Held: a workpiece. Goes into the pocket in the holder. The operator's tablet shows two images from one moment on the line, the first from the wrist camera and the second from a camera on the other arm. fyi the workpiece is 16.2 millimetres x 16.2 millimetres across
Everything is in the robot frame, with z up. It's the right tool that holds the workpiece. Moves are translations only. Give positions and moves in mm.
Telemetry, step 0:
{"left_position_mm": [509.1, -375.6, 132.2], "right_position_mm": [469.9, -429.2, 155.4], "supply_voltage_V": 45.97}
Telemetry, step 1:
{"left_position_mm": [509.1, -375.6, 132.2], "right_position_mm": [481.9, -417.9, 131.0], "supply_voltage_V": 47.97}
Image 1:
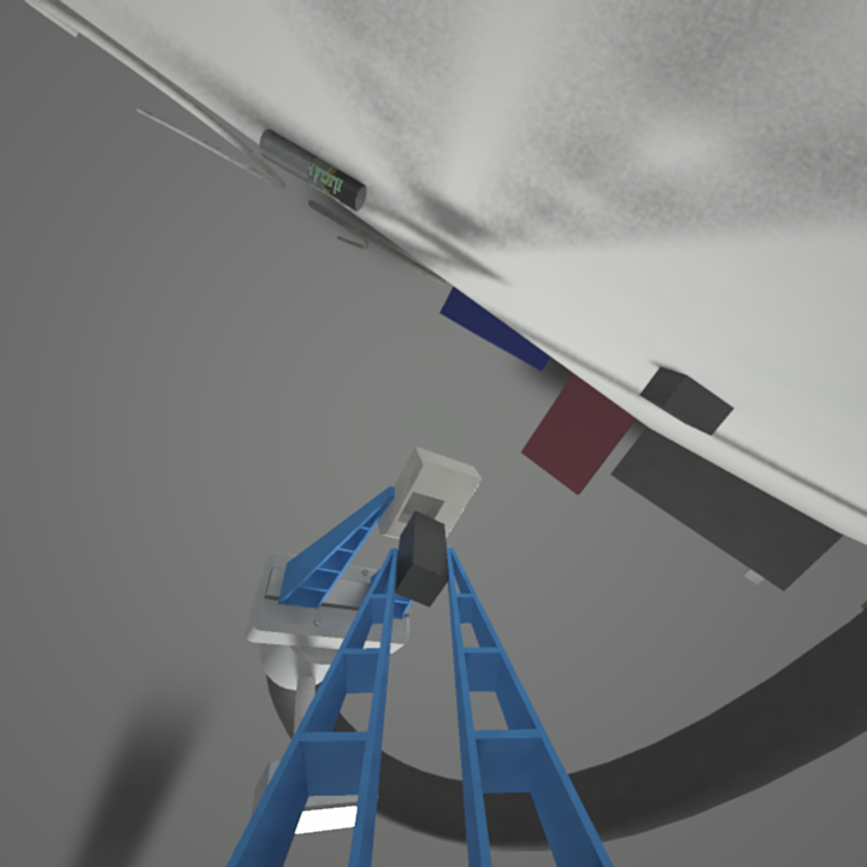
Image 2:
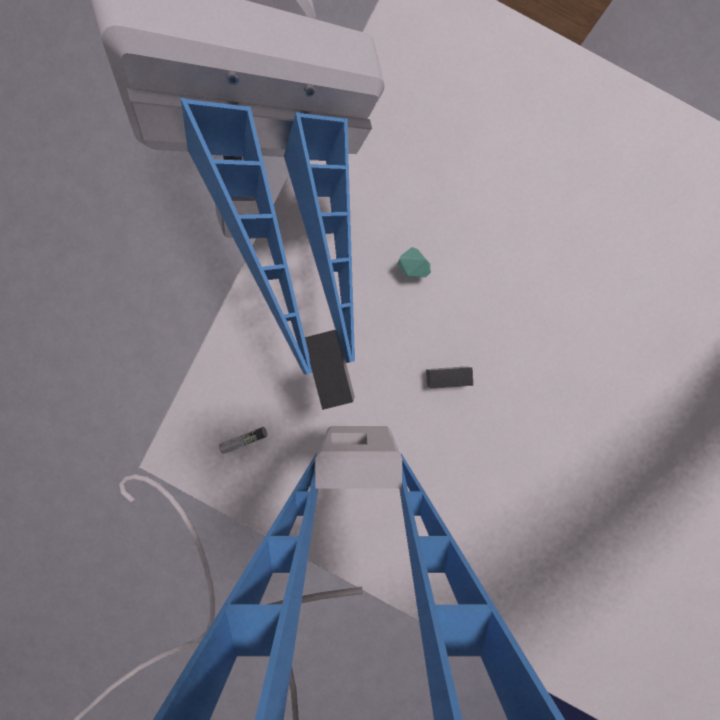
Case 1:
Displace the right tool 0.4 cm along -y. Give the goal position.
[481.9, -421.9, 131.0]
